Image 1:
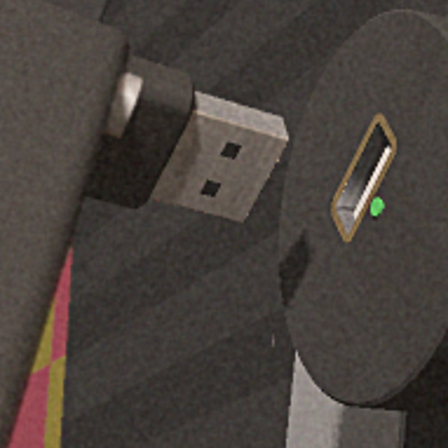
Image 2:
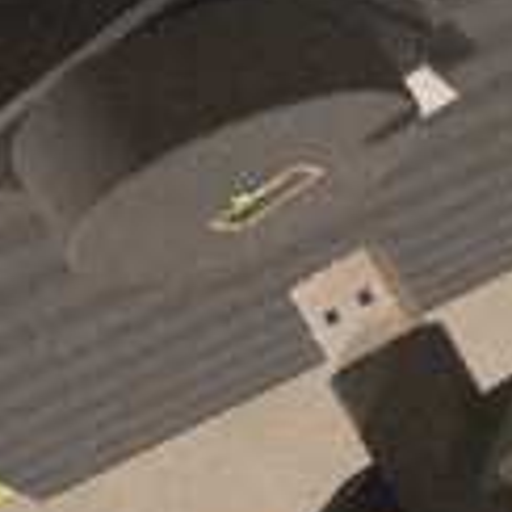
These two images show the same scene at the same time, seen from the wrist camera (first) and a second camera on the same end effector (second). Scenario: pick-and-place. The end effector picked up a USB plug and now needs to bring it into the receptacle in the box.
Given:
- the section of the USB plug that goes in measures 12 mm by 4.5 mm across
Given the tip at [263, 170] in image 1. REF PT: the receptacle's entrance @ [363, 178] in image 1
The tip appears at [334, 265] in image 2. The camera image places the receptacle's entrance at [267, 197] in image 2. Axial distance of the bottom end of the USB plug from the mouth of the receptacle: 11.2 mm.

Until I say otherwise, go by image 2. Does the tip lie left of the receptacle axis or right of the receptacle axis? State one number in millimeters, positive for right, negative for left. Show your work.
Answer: Tip at [334, 265], receptacle at [267, 197]
Gap along the axis ≈ 11.2 mm
Pushed straight in, it lands at [288, 188]
Its miss has a component of 23.0 px right
Scale that way ≈ 8.35 px/mm
Offset = 23.0 / 8.35 = 2.8 mm
=> 2.8
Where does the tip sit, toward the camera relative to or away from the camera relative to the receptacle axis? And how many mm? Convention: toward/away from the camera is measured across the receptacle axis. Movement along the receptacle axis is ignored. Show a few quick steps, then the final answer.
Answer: Image 2: tip at [334, 265], receptacle at [267, 197]
Image 1: tip at [263, 170], receptacle at [363, 178]
Let g be the gap along the axis, d the offset away from image 2's camera, and s the offset to the right in image 2
s ≈ 2.8 mm
In image 2 it looks 10.7 mm out along the axis: 0.95 g + 0.32 d = 10.7
In image 1 it looks 1.0 mm across the axis (down is positive): -0.87 d + 0.49 s = 1.0
Solving: g = 11.1 mm, d = 0.4 mm
=> 0.4 mm away
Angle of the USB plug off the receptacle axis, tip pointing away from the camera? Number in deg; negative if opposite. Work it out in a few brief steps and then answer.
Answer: If it were straight, the USB plug would be seen about 75° from end-on
It's seen about 82° from end-on
Its rear end leans 82 - 75 = 7° away from the camera, so its tip points toward the camera
=> -7
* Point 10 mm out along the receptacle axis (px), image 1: [285, 164]
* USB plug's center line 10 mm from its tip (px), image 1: [182, 147]
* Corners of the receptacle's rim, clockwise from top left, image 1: [378, 120], [393, 146], [348, 235], [334, 207]
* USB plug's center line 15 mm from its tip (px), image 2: [394, 369]
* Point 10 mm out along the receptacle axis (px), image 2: [308, 266]
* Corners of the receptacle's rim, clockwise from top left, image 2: [217, 223], [294, 169], [317, 172], [242, 224]
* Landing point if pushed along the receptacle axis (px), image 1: [351, 185]
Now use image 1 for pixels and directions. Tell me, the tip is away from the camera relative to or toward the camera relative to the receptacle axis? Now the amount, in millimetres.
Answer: 2.6 mm away
